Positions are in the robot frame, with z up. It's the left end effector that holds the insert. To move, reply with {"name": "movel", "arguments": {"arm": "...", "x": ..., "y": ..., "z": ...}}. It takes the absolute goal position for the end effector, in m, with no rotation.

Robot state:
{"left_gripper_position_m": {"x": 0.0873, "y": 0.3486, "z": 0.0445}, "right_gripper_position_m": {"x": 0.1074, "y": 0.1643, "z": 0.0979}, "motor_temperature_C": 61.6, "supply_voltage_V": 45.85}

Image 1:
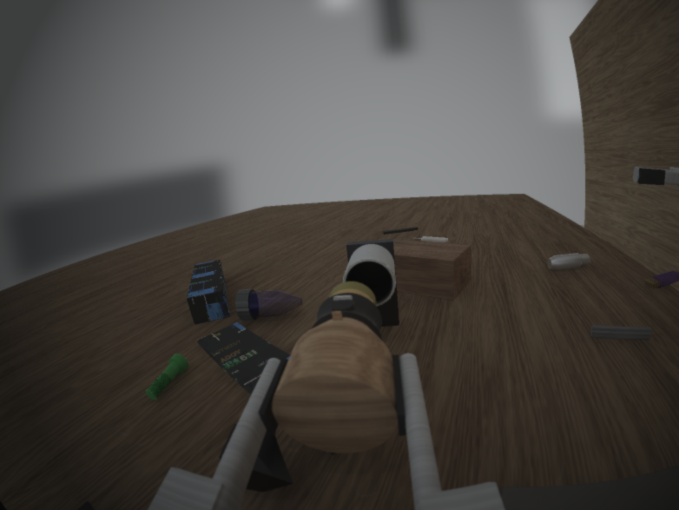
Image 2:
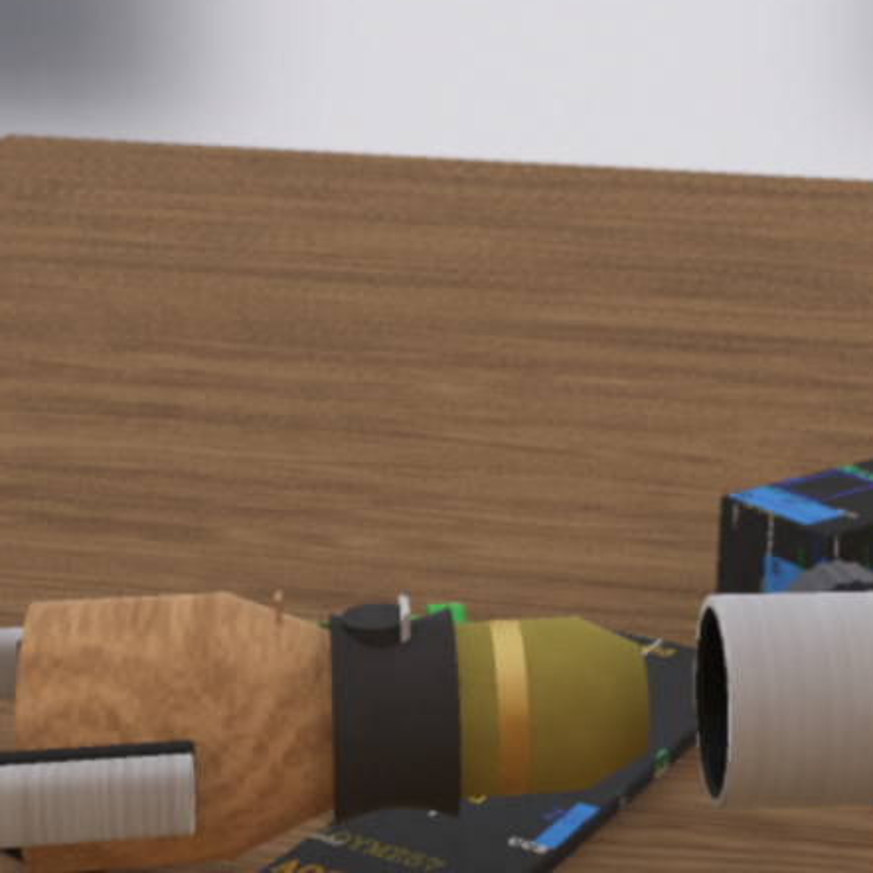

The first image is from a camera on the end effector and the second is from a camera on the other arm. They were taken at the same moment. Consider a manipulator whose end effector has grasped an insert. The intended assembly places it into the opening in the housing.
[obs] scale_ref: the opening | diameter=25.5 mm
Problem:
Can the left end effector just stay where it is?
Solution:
{"name": "movel", "arguments": {"arm": "left", "x": 0.0873, "y": 0.3486, "z": 0.0445}}
